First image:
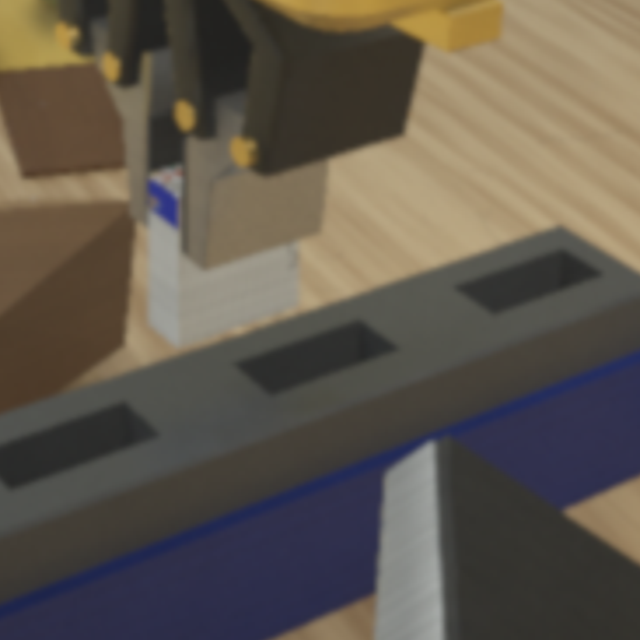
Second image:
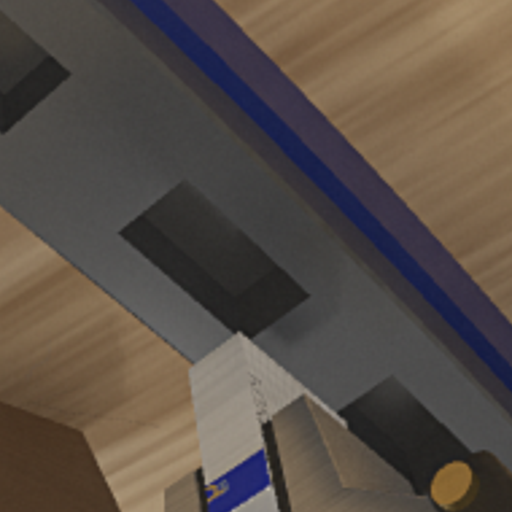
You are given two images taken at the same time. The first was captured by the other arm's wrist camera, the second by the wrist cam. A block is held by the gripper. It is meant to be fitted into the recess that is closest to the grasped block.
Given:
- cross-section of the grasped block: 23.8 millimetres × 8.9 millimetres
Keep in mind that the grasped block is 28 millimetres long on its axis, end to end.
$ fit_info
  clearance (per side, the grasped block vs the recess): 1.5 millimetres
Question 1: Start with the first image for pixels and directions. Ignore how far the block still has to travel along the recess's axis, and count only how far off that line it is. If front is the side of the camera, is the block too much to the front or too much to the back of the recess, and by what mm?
Too much to the front, 4.5 mm.

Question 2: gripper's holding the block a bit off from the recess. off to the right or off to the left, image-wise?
to the left

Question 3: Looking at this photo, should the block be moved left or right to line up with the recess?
It should be moved right.

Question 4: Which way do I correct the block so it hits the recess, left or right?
right
